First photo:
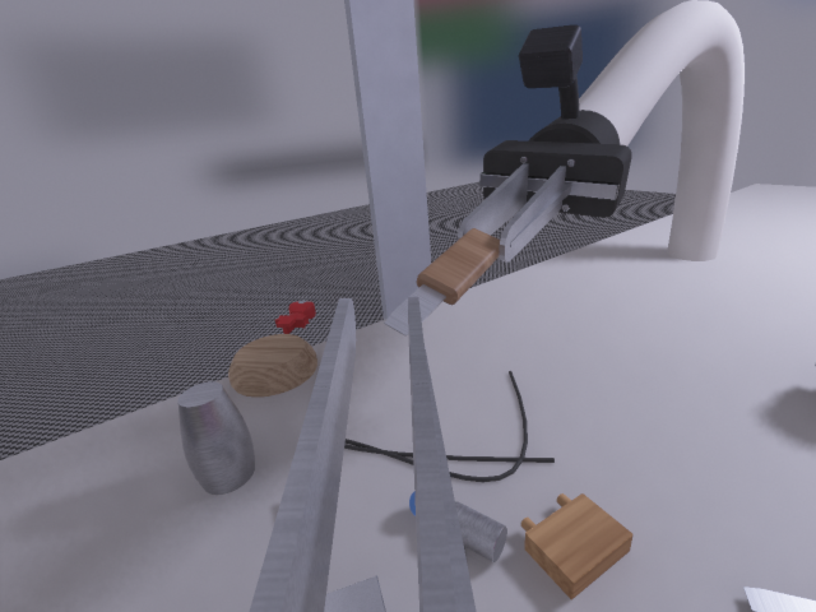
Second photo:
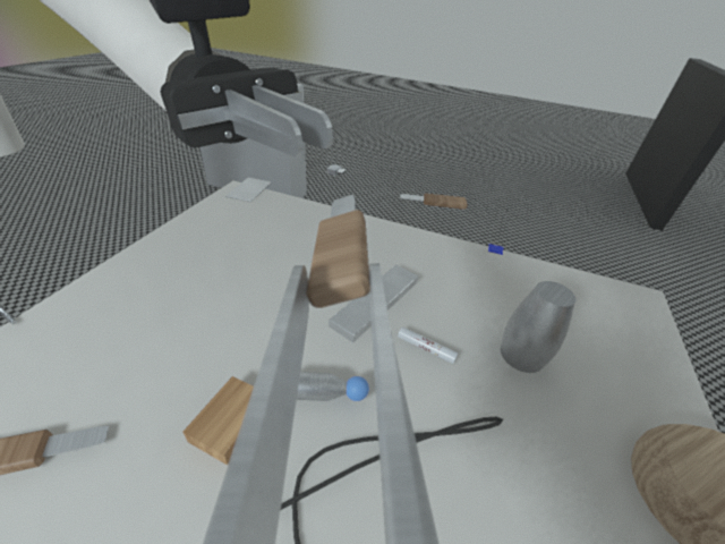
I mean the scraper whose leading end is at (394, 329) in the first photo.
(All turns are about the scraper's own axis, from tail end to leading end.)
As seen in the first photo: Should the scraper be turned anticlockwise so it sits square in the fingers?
Yes
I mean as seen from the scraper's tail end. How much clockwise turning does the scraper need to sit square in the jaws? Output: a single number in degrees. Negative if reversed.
16.5
